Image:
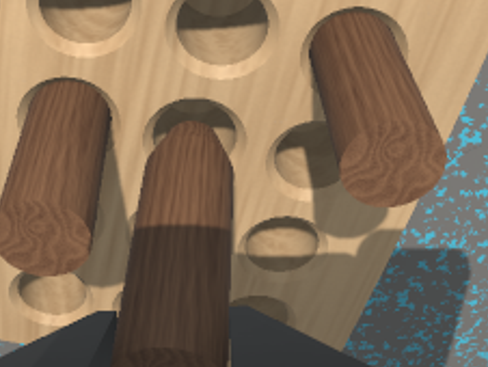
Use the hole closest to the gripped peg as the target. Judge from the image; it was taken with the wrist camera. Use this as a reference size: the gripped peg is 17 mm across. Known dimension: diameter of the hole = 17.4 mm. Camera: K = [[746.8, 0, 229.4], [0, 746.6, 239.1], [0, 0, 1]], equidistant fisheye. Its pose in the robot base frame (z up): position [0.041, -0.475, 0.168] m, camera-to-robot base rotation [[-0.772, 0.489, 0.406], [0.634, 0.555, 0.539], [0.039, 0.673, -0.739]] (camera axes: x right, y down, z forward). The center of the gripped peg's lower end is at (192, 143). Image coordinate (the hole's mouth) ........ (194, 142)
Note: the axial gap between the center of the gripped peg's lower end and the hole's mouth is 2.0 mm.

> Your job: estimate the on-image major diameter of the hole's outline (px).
85
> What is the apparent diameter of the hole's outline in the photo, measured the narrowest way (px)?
69
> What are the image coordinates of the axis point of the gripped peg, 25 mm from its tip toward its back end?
(183, 225)
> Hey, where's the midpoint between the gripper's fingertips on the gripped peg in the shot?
(173, 325)
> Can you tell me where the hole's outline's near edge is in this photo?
(194, 106)
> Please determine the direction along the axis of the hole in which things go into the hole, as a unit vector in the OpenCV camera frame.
[-0.04, -0.67, 0.74]
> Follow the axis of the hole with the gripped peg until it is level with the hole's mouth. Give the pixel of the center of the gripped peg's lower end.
(192, 137)
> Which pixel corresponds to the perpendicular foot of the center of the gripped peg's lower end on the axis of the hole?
(194, 148)
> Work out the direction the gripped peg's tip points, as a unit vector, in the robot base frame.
[-0.05, 0.04, -1.00]
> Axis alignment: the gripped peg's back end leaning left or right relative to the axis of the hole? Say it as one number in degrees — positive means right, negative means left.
-3
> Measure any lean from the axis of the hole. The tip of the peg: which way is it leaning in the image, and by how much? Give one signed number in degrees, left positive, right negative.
-3°
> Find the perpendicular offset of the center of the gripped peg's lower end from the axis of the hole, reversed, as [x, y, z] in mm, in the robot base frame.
[0.4, 1.2, 0.0]
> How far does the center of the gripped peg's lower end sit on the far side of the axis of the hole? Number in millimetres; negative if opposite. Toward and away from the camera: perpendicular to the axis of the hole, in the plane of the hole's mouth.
-1.1
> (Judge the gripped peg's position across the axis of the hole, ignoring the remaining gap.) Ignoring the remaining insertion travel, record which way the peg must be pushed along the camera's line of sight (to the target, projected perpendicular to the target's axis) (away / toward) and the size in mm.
Away, 1.1 mm
